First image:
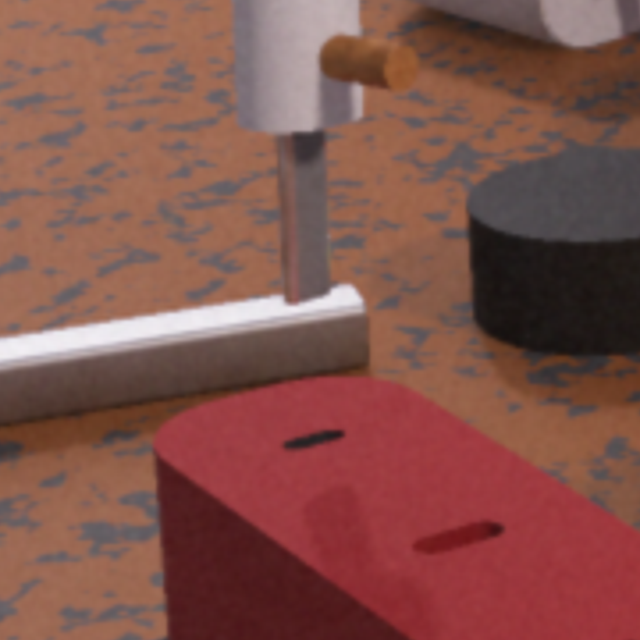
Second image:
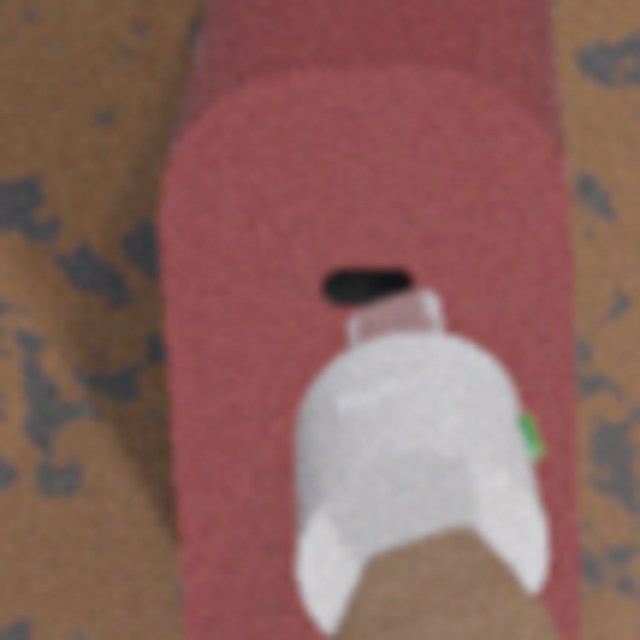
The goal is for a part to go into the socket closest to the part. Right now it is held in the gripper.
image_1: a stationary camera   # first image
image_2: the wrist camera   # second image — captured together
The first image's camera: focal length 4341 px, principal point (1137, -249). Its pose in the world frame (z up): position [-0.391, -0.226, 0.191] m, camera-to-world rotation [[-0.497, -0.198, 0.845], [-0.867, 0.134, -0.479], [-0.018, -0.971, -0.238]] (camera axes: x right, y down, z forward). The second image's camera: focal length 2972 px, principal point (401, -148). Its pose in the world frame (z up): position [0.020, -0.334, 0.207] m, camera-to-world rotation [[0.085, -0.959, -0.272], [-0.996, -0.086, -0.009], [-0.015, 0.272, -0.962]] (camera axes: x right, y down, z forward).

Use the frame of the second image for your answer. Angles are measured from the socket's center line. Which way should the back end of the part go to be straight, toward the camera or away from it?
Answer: Away from the camera, by 4°.

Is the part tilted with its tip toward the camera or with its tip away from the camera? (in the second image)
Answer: It's tilted 4° with its tip away from the camera.

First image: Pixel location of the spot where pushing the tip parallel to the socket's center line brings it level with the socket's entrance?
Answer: (315, 422)

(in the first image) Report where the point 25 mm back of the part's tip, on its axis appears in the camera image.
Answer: (296, 15)

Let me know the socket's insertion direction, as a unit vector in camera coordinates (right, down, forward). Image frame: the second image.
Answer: [0.01, -0.27, 0.96]

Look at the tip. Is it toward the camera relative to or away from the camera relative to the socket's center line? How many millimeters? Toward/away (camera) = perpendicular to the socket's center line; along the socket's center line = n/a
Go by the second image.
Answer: Toward, 3.5 mm

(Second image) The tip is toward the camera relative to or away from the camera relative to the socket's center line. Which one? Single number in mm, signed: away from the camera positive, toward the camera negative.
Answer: -3.5

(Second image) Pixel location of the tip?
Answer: (393, 315)

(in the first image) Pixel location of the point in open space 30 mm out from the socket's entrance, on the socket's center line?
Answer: (291, 108)

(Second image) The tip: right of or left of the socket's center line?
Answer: Right

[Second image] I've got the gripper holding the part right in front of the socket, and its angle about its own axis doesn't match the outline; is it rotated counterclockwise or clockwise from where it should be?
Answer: It's rotated 17° counterclockwise from where it should be.

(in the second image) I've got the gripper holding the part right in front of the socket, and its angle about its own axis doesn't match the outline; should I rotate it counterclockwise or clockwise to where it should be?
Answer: Rotate it 17° clockwise.

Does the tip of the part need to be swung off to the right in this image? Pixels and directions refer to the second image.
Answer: Yes.

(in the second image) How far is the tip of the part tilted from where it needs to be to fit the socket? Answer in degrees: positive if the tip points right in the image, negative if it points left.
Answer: -3°

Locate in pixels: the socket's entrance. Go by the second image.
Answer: (367, 287)

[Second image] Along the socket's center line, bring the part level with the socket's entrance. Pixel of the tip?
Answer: (397, 232)

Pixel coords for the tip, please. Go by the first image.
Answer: (307, 298)

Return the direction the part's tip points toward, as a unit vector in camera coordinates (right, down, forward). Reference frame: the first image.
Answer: [0.01, 0.99, 0.15]

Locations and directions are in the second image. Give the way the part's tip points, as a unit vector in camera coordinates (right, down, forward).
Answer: [-0.05, -0.20, 0.98]

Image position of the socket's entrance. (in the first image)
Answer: (313, 439)
